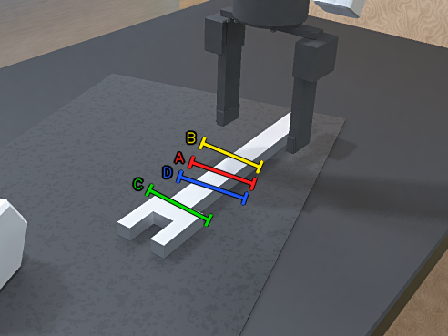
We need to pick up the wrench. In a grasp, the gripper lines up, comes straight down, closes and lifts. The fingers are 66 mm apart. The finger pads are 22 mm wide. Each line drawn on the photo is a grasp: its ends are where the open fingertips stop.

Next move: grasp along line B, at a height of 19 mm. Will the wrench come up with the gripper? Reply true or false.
false
